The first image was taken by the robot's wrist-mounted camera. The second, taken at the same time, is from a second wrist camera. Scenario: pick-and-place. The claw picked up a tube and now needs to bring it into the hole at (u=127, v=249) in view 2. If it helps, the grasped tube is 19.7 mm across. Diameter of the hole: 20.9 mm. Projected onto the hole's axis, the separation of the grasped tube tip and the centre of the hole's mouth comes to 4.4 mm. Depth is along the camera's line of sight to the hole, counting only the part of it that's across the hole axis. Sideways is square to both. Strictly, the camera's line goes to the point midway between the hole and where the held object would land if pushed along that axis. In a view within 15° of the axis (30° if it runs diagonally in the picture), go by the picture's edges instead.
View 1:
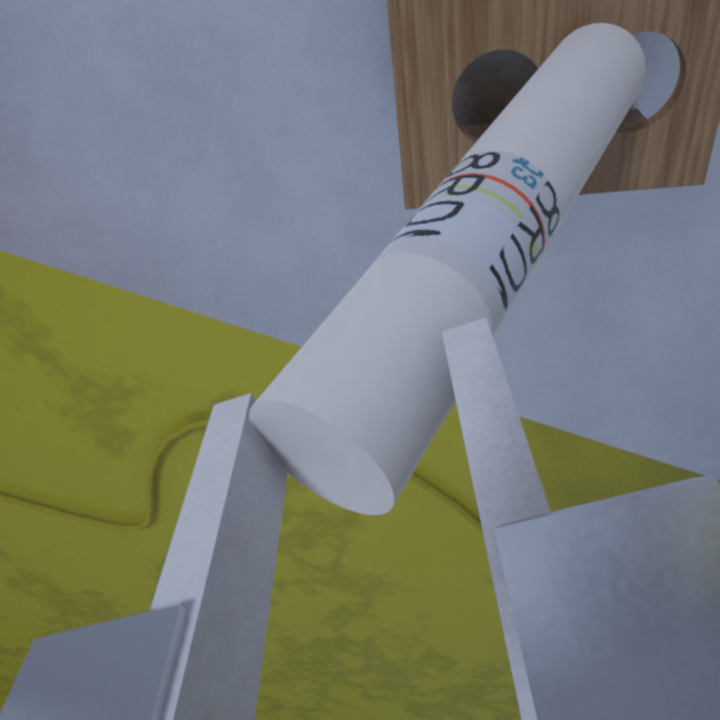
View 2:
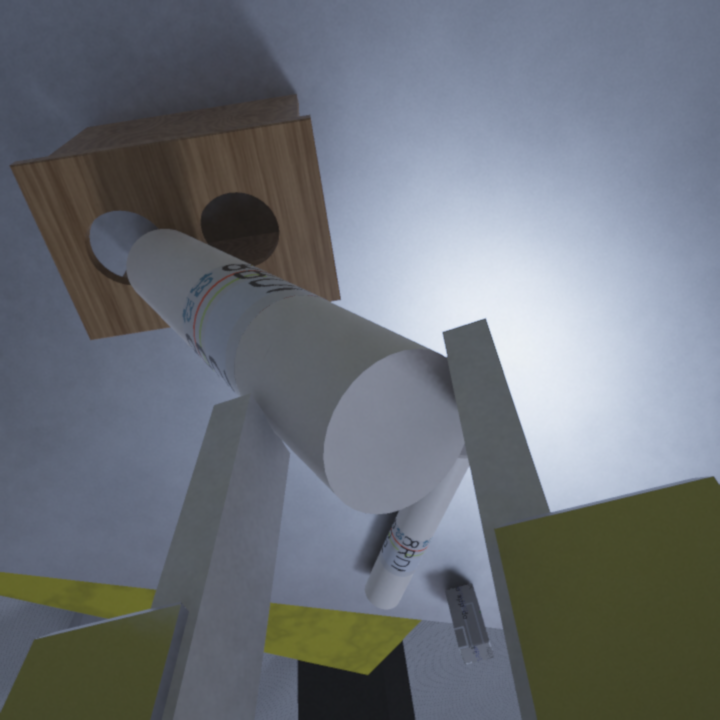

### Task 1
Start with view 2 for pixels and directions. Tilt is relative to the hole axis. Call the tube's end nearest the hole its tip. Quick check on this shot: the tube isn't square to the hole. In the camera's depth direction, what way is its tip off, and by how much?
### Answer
Away from the camera, 25°
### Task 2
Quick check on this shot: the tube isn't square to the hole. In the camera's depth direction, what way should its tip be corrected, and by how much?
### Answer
Toward the camera, 25°
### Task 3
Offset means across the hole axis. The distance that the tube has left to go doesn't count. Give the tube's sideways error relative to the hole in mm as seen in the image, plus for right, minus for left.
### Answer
+10 mm
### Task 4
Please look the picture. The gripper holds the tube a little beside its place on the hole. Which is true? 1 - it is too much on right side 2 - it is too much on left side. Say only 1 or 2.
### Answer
1
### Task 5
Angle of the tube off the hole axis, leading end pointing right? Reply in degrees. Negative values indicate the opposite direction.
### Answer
-14
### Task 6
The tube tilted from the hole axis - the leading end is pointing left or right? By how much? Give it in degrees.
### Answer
14° left
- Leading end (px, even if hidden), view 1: (596, 71)
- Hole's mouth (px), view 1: (634, 84)
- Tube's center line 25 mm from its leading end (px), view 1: (558, 125)
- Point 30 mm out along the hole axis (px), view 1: (679, 126)
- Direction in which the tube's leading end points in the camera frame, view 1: [0.51, -0.68, 0.53]
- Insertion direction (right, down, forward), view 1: [0.09, -0.62, 0.78]
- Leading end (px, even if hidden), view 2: (165, 266)
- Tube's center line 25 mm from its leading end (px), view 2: (192, 285)
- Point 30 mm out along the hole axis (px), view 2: (94, 303)
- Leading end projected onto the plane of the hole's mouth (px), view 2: (168, 260)
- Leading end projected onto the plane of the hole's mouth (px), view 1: (592, 67)
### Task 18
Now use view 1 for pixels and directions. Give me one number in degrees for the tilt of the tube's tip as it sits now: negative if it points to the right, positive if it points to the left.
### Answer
-26°
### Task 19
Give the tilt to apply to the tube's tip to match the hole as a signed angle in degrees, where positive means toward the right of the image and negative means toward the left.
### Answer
-26°
